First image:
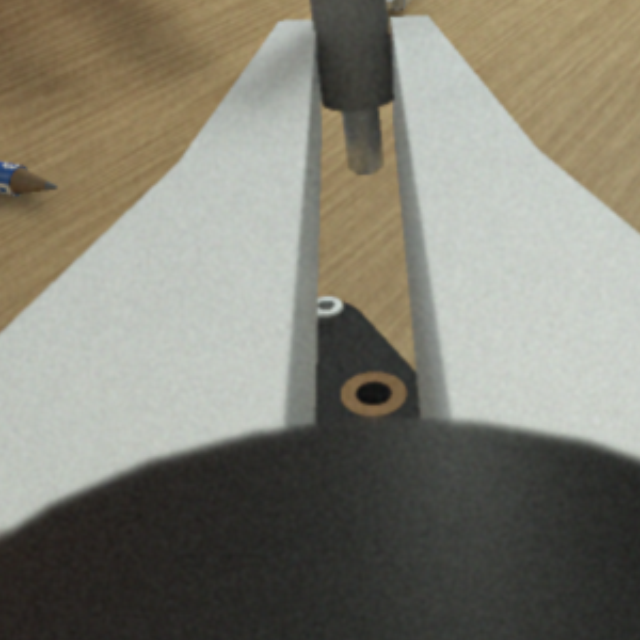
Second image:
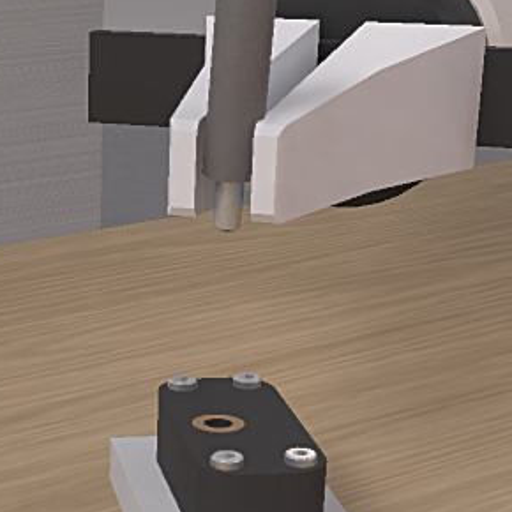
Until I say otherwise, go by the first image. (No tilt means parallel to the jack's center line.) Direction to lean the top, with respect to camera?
Toward the camera.
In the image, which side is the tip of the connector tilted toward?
Right
